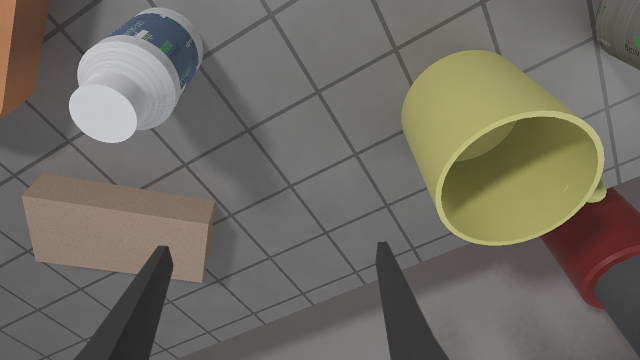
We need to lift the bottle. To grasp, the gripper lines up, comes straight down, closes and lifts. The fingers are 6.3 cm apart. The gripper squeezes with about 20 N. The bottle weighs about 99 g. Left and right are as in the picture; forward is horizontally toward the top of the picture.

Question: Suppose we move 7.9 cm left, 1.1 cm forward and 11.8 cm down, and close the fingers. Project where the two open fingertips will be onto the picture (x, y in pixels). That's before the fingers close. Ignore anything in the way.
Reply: (74, 78) and (196, 78)

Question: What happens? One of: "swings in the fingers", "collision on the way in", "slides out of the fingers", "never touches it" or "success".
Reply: success

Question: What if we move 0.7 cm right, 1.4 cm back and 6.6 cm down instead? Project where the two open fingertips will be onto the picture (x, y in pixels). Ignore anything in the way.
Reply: (231, 172) and (368, 170)

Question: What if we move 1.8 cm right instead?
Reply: (230, 254) and (433, 250)
